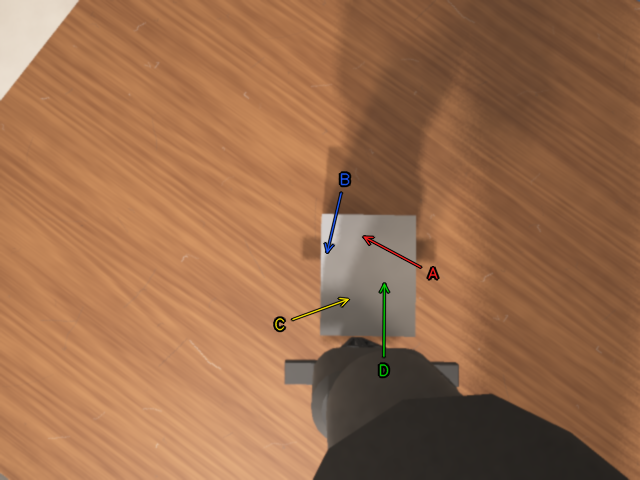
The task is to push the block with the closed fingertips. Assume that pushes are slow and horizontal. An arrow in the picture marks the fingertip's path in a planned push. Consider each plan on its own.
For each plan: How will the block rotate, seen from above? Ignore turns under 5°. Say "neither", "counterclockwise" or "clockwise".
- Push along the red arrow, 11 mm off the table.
counterclockwise
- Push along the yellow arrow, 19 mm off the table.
counterclockwise
